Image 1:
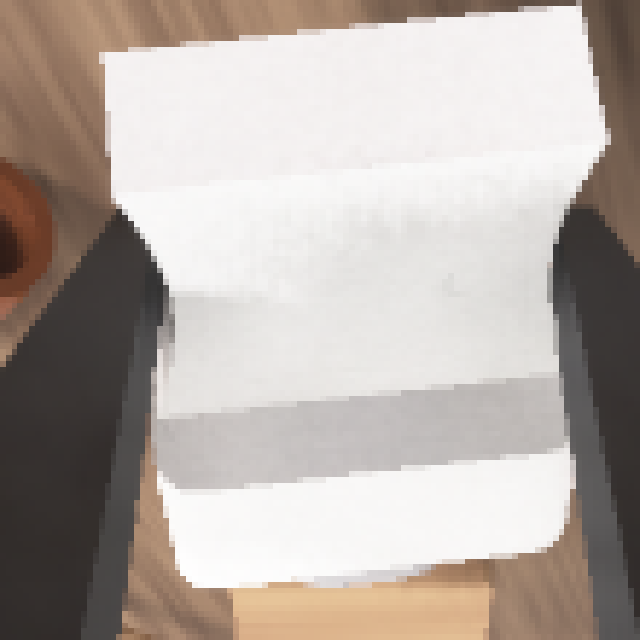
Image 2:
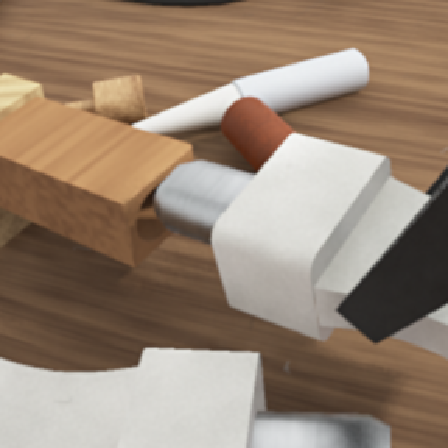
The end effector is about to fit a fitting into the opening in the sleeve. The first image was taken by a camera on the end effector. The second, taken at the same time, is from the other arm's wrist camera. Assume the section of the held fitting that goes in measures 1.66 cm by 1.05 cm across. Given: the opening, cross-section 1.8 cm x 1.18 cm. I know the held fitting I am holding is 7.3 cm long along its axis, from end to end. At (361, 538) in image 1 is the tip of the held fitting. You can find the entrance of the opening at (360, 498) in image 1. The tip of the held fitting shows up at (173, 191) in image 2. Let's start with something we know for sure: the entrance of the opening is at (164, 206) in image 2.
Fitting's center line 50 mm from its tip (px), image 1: (355, 272)
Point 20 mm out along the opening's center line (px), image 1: (360, 397)
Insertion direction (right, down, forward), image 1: [0.01, 0.59, 0.81]
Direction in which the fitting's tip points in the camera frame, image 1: [0.01, 0.56, 0.83]
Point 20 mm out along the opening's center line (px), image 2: (245, 236)
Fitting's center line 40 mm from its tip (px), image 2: (352, 247)
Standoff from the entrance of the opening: 0.3 cm
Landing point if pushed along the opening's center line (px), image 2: (161, 186)
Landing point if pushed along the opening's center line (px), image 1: (361, 552)

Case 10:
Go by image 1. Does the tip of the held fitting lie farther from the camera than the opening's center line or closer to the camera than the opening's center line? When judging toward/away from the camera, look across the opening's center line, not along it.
Closer

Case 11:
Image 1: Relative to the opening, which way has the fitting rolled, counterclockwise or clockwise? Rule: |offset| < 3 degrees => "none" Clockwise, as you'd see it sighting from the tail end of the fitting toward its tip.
Counterclockwise

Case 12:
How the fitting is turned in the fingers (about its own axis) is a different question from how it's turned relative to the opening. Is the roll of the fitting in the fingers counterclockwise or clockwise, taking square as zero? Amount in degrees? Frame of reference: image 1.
Counterclockwise, 7 degrees

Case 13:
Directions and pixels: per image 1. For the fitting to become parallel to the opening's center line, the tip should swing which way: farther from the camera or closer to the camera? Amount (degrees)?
Closer, 2 degrees

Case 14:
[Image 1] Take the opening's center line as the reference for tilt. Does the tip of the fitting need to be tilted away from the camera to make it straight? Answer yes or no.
no

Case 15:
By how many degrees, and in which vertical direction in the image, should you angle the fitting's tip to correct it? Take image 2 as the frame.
2° up

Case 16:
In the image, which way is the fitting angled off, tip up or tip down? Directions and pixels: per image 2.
Tip down
